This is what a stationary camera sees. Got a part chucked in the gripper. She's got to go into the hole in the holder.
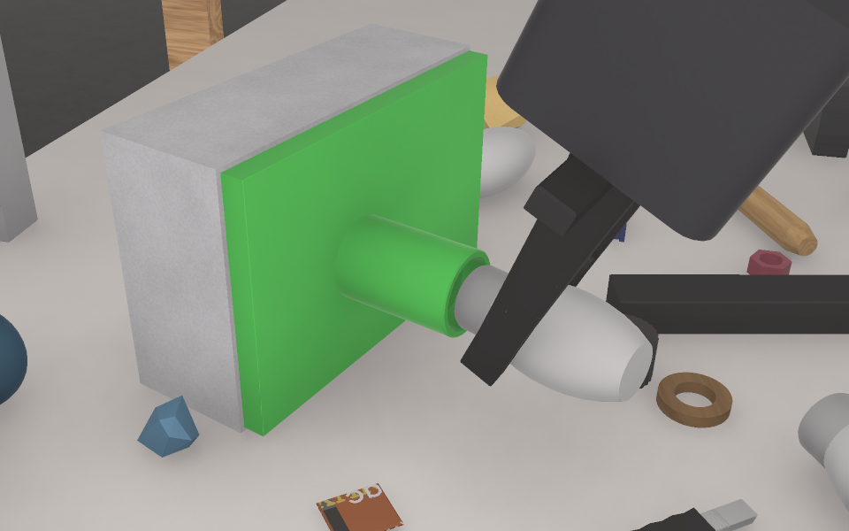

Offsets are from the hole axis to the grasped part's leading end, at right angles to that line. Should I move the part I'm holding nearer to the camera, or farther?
I should move it nearer.
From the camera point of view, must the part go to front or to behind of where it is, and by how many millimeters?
To front, 1.7 mm
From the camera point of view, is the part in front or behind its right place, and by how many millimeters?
Behind, 1.7 mm
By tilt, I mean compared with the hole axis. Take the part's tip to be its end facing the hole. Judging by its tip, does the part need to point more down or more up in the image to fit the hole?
down
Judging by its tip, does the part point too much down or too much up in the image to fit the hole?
up
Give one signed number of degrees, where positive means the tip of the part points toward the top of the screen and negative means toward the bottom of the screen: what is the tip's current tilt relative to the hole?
5
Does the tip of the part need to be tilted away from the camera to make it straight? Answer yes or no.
no
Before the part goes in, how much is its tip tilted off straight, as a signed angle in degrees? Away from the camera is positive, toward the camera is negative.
+6°
